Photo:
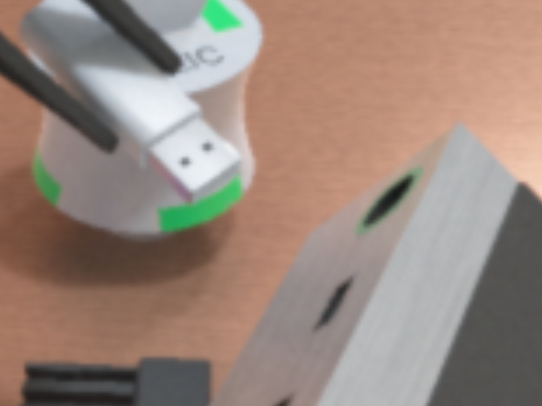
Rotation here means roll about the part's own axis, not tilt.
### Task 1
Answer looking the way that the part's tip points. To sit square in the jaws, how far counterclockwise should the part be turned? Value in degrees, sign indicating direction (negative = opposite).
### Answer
-22
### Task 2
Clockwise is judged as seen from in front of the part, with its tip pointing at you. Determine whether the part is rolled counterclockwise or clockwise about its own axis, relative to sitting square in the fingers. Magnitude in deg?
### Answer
22° clockwise
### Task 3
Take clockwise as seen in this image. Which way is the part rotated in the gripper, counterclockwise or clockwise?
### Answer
Clockwise
